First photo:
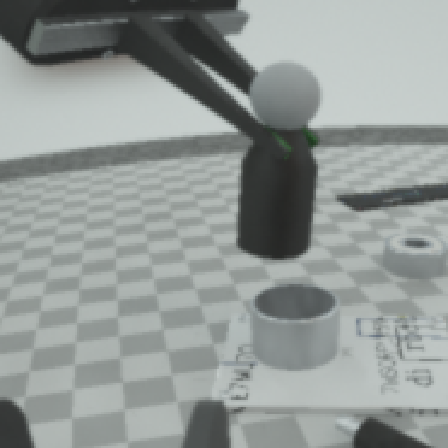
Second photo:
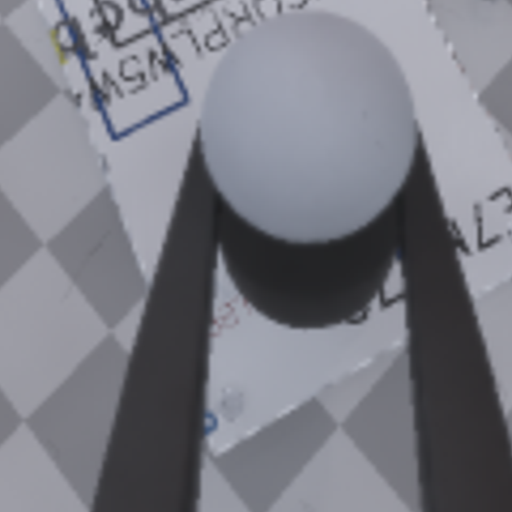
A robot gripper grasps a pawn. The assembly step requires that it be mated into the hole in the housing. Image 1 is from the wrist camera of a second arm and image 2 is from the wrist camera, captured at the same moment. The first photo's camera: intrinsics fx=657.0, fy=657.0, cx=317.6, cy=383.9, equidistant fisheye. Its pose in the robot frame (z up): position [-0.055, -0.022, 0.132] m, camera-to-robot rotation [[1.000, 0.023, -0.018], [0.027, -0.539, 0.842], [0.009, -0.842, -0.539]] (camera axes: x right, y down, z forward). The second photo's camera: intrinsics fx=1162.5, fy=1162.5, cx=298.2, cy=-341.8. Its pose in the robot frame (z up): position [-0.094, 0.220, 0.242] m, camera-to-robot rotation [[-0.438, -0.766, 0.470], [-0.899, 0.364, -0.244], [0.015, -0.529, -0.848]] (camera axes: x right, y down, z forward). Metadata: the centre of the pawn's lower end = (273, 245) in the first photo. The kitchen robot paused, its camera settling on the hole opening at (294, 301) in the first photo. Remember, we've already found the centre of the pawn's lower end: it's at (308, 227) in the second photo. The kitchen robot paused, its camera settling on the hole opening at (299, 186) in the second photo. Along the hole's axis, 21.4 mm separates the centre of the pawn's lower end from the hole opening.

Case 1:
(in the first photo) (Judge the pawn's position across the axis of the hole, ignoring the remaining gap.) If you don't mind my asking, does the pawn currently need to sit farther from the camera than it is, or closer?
closer
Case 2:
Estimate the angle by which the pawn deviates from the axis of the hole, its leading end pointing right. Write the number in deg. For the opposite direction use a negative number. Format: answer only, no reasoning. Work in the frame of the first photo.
-5
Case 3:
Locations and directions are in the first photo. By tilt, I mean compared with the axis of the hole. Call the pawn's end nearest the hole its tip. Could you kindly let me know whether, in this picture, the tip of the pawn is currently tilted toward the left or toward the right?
The tip is tilted toward the left.
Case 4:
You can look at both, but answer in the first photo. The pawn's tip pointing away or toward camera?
away
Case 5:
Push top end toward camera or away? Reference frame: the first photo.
away
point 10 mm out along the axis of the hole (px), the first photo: (294, 277)
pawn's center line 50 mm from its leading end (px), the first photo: (284, 113)
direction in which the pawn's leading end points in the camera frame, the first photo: [-0.10, 0.83, 0.55]
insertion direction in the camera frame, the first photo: [-0.01, 0.84, 0.54]
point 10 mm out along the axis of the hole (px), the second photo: (300, 178)
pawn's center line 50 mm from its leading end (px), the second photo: (308, 137)
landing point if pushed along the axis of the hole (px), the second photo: (305, 242)
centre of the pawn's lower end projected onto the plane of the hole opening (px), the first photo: (274, 297)
